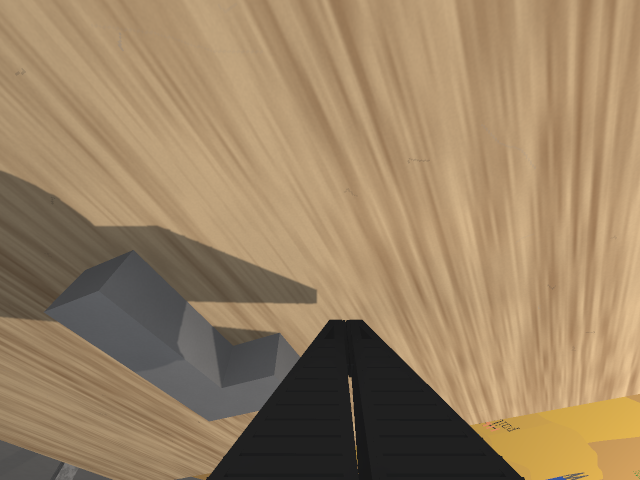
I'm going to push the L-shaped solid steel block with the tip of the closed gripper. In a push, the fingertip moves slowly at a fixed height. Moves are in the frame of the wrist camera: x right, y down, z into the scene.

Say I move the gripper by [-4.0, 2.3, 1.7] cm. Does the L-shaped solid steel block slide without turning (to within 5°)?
No

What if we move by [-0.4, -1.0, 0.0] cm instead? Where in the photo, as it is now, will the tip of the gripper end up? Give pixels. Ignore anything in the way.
[335, 300]

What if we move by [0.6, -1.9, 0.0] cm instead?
[361, 277]

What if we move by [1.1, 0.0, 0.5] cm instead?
[370, 322]
